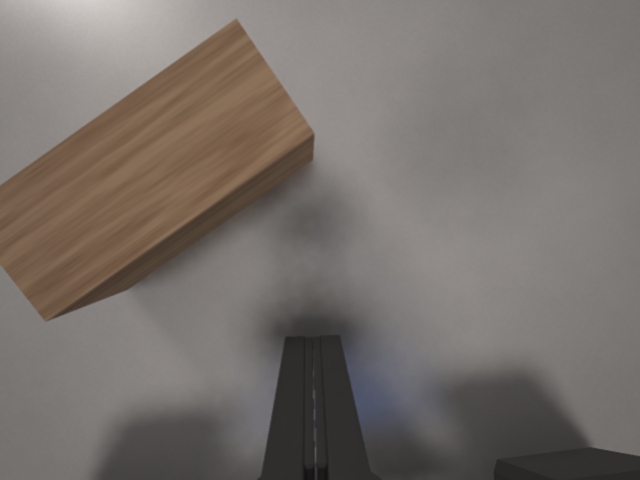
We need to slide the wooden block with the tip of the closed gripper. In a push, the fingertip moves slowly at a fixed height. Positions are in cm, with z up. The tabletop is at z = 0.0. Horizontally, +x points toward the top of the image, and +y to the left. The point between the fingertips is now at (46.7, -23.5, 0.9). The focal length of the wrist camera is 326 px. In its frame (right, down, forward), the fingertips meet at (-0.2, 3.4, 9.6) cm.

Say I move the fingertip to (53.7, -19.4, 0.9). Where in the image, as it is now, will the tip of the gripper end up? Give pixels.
(162, 108)

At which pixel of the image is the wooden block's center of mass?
(171, 181)

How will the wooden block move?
It slides, and turns counterclockwise by about 50° (seen from above).
